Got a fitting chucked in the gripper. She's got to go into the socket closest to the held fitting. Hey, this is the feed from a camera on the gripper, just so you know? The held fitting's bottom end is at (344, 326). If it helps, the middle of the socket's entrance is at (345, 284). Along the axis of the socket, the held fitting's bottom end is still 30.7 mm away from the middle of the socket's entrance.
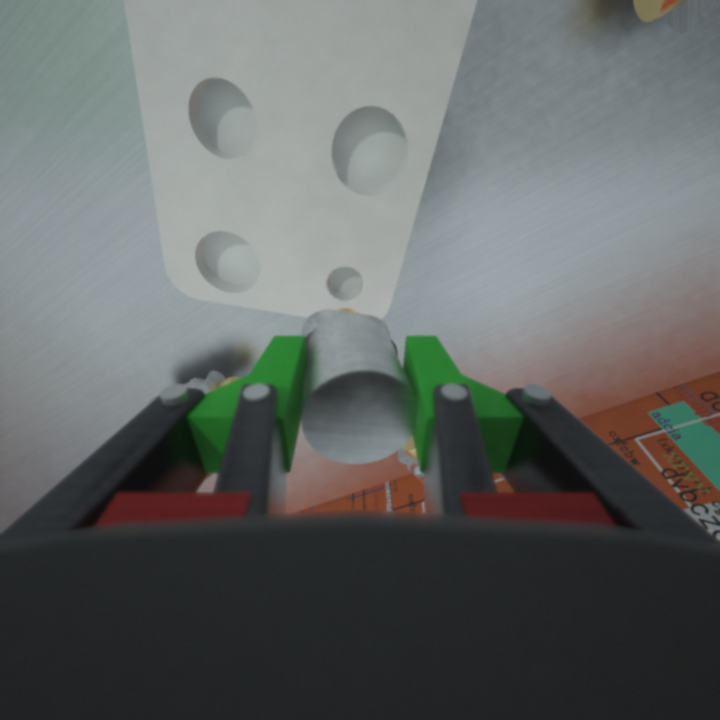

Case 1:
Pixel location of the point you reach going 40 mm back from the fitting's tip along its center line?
(356, 395)

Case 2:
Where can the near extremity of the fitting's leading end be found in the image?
(345, 308)

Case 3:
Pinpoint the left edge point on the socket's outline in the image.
(327, 283)

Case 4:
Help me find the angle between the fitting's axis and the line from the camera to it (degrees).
24°

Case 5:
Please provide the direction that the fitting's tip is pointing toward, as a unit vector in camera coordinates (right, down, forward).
[-0.10, -0.50, 0.86]

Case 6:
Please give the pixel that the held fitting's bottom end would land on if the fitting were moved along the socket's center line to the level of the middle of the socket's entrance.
(346, 286)

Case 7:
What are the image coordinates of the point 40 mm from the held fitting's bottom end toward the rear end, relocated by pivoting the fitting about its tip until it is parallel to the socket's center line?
(340, 414)

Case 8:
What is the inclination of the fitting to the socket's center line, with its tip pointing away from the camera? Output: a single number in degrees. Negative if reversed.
+8

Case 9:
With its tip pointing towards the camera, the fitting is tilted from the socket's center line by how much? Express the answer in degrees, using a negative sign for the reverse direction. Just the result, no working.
-8
